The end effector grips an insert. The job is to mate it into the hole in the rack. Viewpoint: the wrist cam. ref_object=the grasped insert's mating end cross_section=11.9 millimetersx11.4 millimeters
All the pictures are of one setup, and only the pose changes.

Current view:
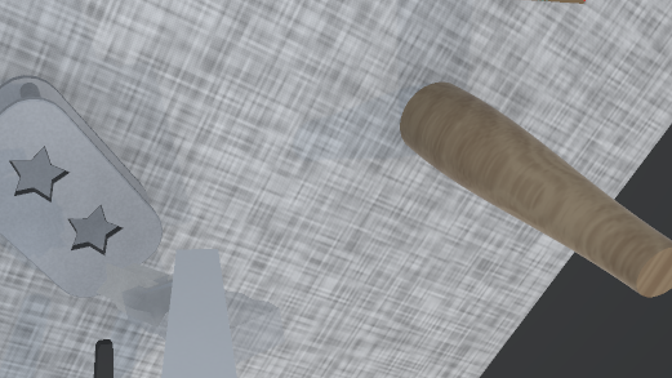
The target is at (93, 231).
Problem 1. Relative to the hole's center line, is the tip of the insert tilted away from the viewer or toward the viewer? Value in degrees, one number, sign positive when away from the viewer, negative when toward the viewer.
13.7

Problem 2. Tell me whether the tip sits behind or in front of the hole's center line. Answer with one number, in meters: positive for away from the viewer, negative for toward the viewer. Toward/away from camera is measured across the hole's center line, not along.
-0.001

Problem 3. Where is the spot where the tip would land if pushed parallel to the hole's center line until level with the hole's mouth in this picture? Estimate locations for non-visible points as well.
(98, 227)

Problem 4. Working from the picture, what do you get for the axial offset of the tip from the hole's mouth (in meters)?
0.030

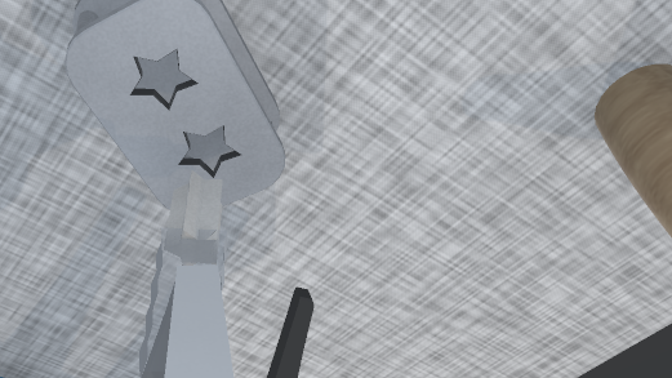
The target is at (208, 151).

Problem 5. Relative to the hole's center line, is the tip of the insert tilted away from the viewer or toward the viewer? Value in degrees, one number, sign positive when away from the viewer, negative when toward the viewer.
0.7

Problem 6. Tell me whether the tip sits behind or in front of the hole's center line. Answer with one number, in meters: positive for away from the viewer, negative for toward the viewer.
0.002

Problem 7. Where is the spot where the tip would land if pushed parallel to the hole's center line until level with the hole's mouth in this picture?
(200, 158)

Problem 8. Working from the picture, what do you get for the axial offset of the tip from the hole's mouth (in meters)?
0.012

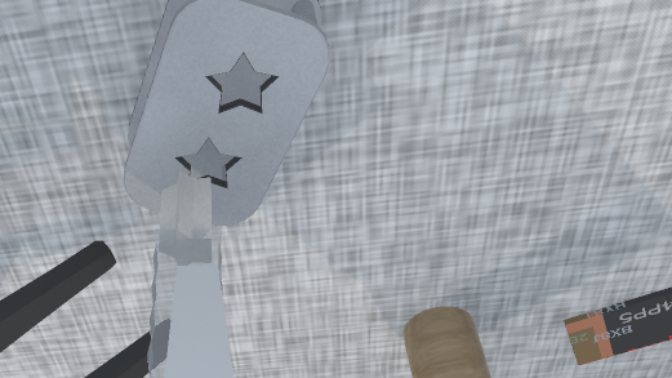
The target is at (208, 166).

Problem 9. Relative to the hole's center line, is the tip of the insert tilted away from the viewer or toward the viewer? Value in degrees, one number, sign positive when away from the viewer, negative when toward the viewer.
0.0

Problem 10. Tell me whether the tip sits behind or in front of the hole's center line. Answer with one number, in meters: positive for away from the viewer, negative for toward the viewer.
0.002

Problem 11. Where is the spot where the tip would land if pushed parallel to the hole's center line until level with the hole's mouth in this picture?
(189, 172)

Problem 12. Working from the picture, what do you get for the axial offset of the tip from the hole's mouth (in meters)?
0.006

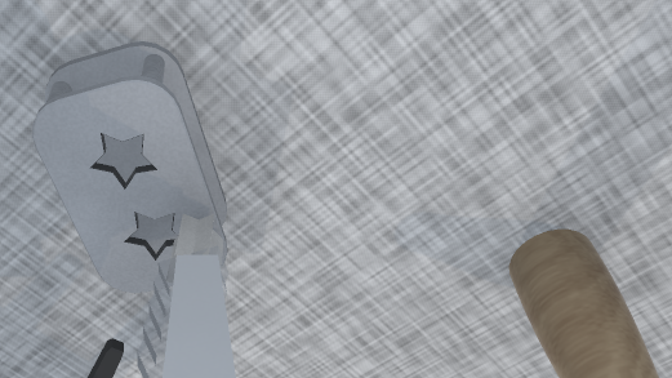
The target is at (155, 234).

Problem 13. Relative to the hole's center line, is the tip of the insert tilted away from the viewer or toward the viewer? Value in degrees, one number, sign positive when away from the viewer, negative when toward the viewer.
9.4

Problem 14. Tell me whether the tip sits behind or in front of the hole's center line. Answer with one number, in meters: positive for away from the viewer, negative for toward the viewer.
-0.003

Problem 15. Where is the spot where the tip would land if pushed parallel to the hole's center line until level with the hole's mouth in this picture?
(199, 226)

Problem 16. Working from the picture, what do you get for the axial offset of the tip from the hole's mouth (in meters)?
0.002

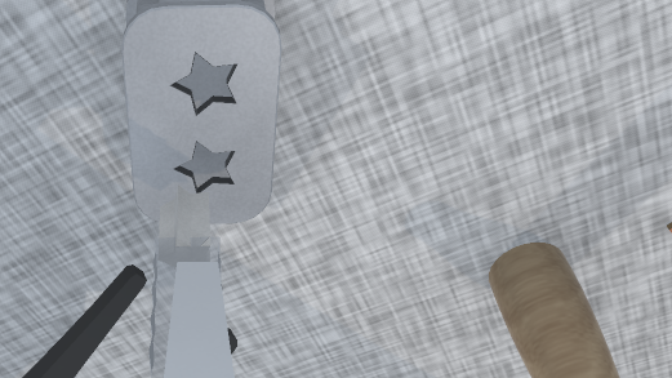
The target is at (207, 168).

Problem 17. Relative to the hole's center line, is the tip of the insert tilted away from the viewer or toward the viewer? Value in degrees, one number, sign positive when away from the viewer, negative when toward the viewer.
3.2

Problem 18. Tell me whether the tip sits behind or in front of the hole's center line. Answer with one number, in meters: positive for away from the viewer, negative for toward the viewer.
0.003

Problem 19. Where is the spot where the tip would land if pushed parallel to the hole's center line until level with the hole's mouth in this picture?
(186, 179)

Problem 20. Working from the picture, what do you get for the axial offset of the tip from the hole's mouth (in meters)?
0.010

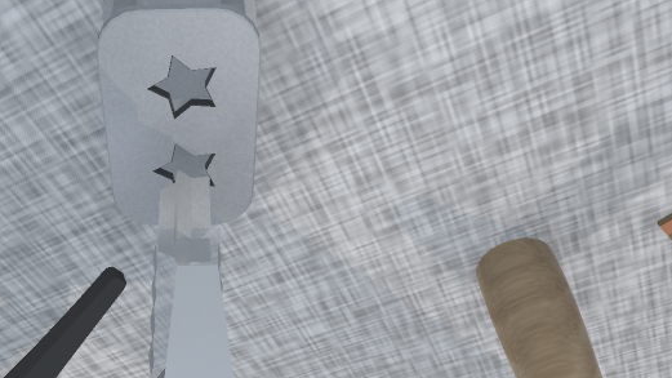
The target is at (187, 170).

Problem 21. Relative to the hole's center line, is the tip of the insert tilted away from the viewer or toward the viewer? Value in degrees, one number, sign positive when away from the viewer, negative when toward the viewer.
0.0

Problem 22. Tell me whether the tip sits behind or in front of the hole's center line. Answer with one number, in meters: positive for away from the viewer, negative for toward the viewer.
0.000

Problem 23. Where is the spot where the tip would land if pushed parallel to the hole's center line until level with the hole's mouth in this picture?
(187, 170)

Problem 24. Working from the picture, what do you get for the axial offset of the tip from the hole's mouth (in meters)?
0.007

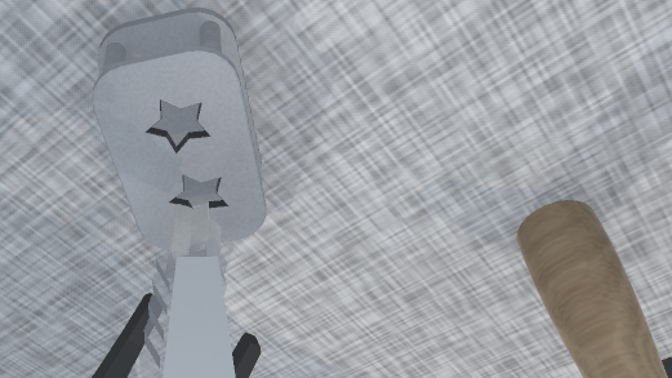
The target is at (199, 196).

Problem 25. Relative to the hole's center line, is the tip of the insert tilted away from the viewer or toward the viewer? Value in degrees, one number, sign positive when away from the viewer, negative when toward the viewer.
11.2

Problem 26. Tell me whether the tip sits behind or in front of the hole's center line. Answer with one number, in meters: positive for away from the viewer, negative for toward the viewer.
-0.005

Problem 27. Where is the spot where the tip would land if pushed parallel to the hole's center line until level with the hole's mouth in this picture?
(195, 182)

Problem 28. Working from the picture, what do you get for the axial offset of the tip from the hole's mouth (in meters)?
0.014

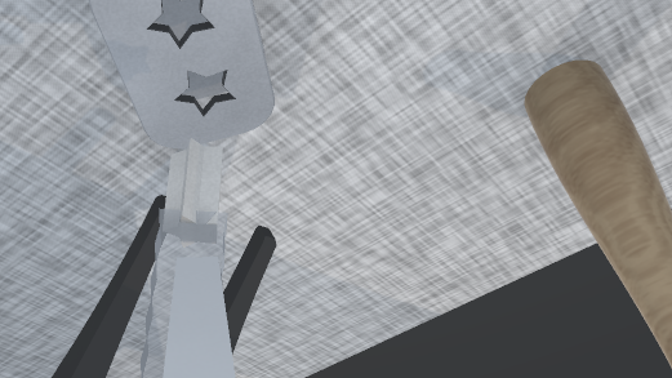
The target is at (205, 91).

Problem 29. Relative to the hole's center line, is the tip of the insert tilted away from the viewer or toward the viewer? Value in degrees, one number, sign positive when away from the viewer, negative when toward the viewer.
-3.4

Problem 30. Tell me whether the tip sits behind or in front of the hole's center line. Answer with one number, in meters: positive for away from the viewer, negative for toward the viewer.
-0.007

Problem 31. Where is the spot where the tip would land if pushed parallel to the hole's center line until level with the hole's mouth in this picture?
(188, 71)

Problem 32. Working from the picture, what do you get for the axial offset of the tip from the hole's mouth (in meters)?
0.028
